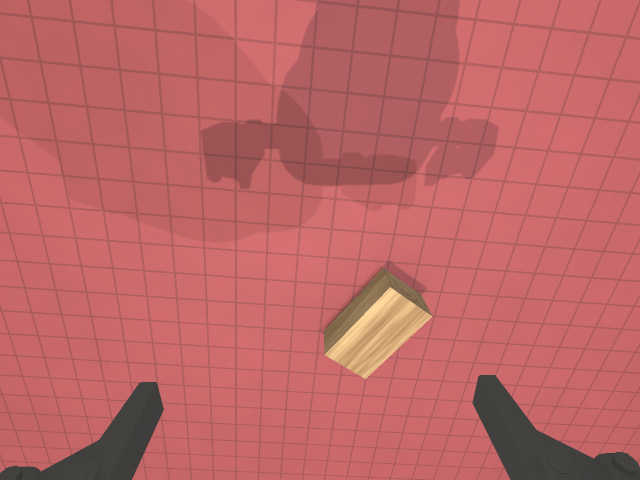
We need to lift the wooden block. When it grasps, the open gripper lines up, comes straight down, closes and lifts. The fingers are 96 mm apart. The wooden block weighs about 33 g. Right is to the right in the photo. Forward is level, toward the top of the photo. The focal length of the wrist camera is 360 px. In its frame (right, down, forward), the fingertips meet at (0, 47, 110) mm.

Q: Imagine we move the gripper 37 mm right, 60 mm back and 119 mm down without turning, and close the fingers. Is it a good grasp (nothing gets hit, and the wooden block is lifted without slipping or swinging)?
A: Yes

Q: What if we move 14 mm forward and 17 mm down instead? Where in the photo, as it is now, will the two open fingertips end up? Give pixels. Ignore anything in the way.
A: (172, 323) and (462, 318)

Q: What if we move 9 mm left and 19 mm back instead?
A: (142, 438) and (437, 432)

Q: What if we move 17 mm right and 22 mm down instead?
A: (230, 347) and (496, 341)

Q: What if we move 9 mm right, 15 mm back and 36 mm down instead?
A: (223, 351) and (455, 346)

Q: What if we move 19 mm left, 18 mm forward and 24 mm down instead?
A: (122, 301) and (400, 296)

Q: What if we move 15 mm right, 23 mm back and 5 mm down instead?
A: (222, 433) and (500, 427)

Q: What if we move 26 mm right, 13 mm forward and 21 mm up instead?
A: (226, 424) and (627, 415)

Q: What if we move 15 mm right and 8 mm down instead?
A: (217, 377) and (512, 370)
